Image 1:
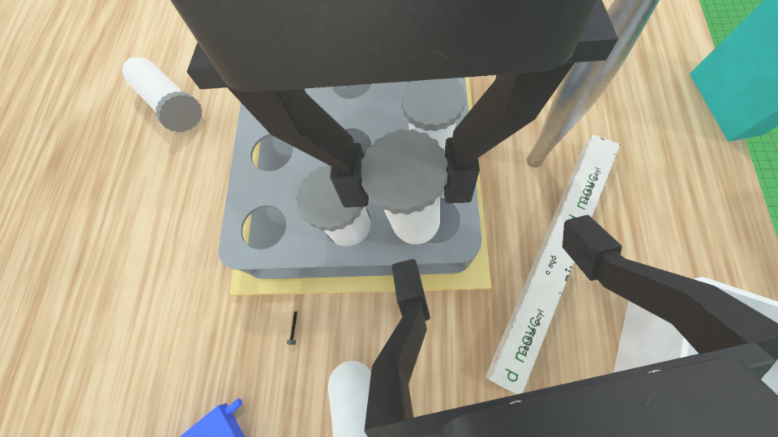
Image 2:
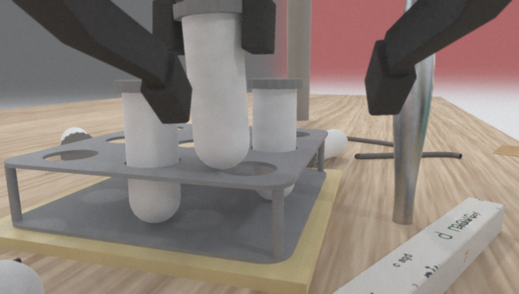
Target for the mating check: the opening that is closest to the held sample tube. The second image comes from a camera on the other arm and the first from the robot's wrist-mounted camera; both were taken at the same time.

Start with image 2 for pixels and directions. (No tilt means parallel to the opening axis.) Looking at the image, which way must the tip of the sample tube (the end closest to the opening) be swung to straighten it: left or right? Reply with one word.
left

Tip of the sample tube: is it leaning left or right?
Right.

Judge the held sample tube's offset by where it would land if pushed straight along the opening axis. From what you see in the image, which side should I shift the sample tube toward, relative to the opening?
The right

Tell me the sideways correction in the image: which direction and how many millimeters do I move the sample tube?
Right, 12 mm

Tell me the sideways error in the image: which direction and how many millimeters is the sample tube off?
Left, 12 mm
